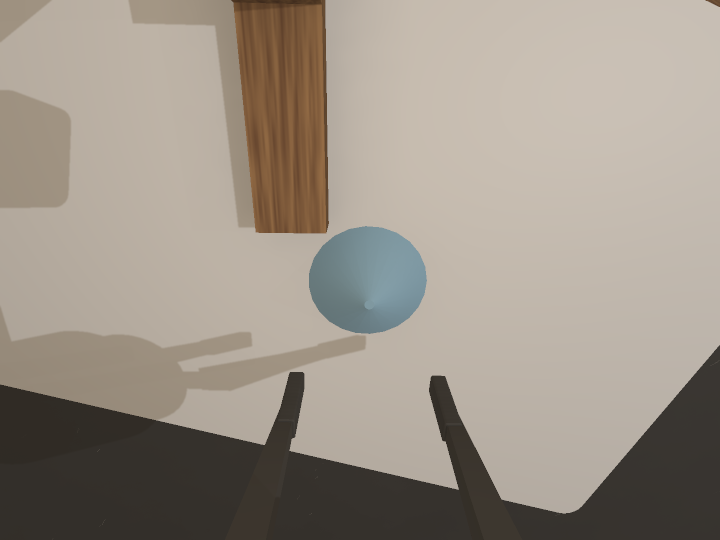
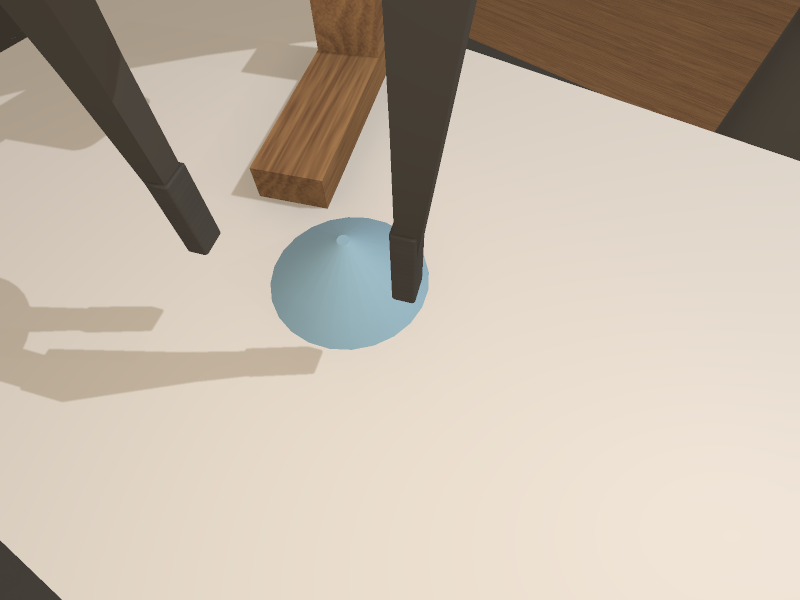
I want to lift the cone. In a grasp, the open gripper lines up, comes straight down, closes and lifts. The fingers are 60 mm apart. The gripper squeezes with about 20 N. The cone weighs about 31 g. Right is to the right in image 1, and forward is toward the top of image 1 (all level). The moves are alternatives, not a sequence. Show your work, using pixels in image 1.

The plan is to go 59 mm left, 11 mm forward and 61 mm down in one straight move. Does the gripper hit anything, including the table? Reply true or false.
Path of the gripper's tip: [367, 381] to [269, 303]
Height above the table: 50 mm to -11 mm
After 54 mm, a finger hits the cone at [363, 322].
Answer: true

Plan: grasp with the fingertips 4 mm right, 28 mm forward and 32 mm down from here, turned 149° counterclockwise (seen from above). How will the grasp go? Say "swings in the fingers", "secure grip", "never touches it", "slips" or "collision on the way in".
Open fingertips: [325, 269] and [419, 324]
Their height above the table: 17 mm
Way in: clear.
The fingers overlap it by 9 mm from their tips.
They meet a corner or a slope.
That's too steep for friction to hold.
Answer: slips
